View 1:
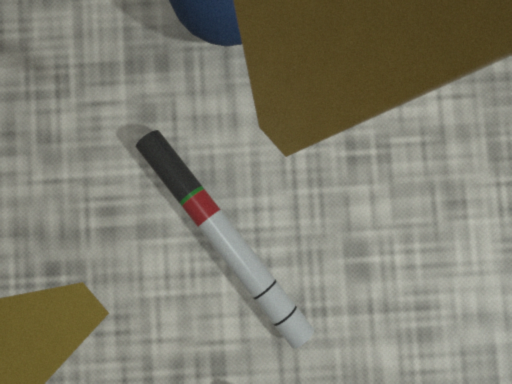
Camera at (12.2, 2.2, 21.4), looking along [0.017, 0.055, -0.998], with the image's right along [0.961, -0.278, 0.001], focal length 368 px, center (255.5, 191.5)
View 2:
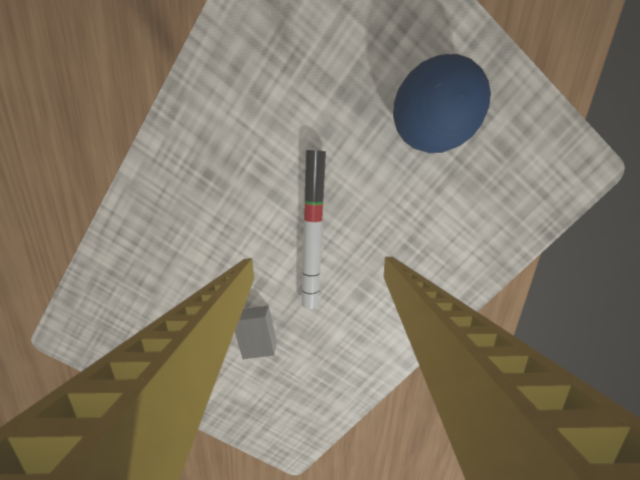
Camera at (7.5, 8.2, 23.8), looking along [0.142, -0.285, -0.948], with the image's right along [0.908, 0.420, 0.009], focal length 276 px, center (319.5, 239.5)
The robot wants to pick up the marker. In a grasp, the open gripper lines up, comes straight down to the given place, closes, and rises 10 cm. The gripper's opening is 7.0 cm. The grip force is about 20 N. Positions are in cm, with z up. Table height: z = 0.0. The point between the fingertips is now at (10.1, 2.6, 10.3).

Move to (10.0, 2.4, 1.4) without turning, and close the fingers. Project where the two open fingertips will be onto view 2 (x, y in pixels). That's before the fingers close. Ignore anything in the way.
(273, 226) and (356, 225)

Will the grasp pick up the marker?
No
